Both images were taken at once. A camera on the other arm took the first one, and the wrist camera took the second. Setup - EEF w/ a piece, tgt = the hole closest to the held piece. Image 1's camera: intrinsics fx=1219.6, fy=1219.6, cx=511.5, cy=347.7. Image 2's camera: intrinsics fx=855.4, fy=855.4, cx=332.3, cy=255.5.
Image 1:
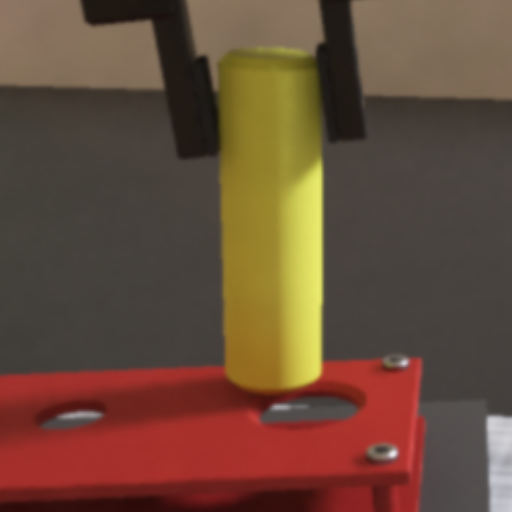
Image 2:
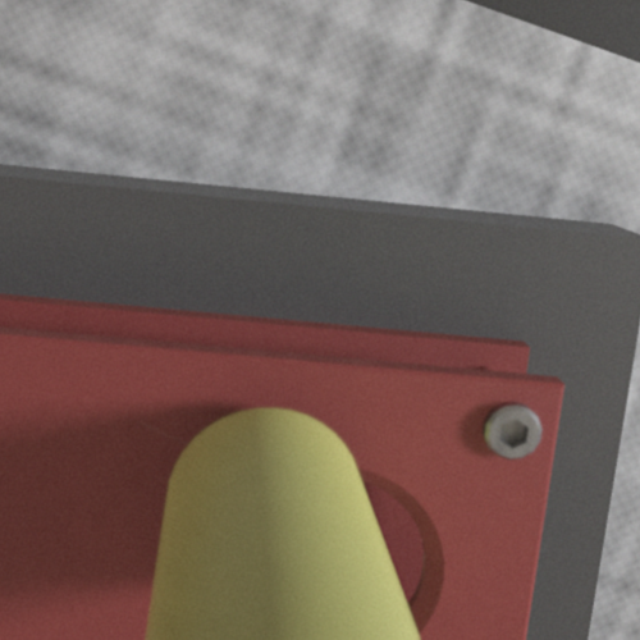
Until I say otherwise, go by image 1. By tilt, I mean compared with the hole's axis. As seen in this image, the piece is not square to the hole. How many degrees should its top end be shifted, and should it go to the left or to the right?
5 degrees, to the left
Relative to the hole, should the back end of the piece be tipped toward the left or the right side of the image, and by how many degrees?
Toward the left side, 5 degrees
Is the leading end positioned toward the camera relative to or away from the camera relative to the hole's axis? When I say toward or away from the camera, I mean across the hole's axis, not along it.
Away
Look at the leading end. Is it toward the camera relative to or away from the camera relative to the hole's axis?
Away
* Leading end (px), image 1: (273, 379)
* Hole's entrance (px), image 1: (307, 404)
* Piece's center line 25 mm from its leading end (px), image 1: (272, 272)
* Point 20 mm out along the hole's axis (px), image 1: (298, 317)
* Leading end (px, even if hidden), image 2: (264, 492)
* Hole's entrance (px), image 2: (332, 572)
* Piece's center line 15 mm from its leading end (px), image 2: (271, 563)
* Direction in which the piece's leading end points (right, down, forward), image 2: [-0.12, -0.17, 0.98]
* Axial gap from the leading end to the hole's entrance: 0.20 cm
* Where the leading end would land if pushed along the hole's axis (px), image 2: (265, 484)
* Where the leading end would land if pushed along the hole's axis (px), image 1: (274, 387)
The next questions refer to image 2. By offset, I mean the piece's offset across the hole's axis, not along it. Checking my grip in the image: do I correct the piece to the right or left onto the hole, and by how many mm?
Right, 7.8 mm
